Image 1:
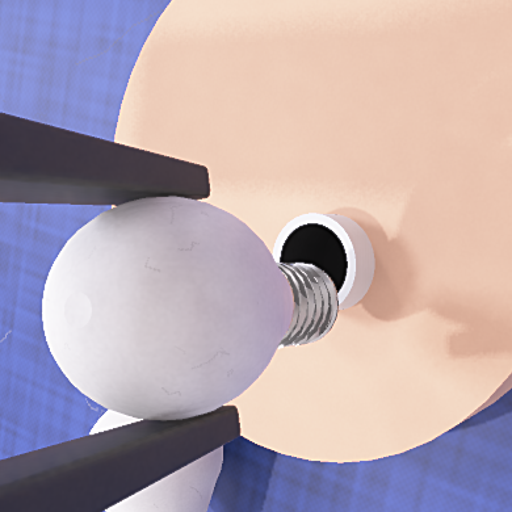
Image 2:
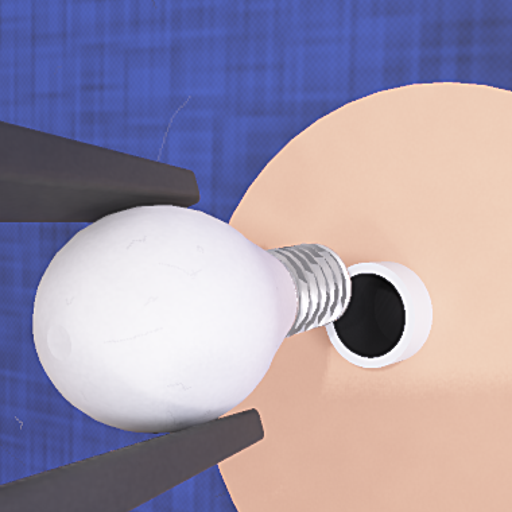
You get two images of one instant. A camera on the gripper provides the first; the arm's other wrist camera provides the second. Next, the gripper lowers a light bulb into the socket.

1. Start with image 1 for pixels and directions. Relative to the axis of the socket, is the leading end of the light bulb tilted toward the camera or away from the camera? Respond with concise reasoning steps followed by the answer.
Leading end at (305, 304)
50 mm back along its center line: (108, 309)
If it were straight, that would be at (93, 336)
The difference has a component of 16.7 px toward the camera
At about 5.02 px/mm, that's 16.7 / 5.02 = 3.3 mm
Its rear end leans asin(3.3 / 50) = 4° that way, so its leading end points away from the camera
So: away

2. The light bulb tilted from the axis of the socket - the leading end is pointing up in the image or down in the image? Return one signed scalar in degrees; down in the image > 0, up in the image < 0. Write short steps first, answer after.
Leading end at (305, 304)
50 mm back along its center line: (108, 309)
If it were straight, that would be at (93, 336)
The difference has a component of 25.2 px up in the image
At about 7.04 px/mm, that's 25.2 / 7.04 = 3.6 mm
Its rear end leans asin(3.6 / 50) = 4° that way, so its leading end points down in the image
So: 4

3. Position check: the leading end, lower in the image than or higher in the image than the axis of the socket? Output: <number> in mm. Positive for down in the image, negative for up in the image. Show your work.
Leading end at (305, 304), socket at (312, 263)
Gap along the axis ≈ 9.0 mm
Pushed straight in, it lands at (330, 300)
Its miss has a component of 38.2 px down in the image
Scale that way ≈ 4.57 px/mm
Offset = 38.2 / 4.57 = 8.4 mm
So: 8.4

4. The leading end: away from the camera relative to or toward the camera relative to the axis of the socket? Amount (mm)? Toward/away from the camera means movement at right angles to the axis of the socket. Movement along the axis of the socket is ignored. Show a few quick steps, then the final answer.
Image 1: leading end at (305, 304), socket at (312, 263)
Image 2: leading end at (318, 283), socket at (368, 315)
Let g be the gap along the axis, d the offset away from image 1's camera, and s the offset downward in image 1
s ≈ 8.4 mm
In image 1 it looks 2.2 mm out along the axis: 0.58 g + 0.81 d - 0.04 s = 2.2
In image 2 it looks 8.5 mm out along the axis: 0.54 g - 0.84 d + 0.09 s = 8.5
Solving: g = 9.1 mm, d = -3.4 mm
So: toward, 3.4 mm
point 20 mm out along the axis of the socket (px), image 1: (251, 267)
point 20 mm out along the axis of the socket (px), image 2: (309, 325)
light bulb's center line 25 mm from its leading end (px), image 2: (226, 304)
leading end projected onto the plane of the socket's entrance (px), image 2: (344, 281)

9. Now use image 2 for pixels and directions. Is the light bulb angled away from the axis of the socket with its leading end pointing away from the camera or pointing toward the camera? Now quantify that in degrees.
toward, 3°

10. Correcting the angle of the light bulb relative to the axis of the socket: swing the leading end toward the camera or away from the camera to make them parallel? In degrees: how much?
away, 3°
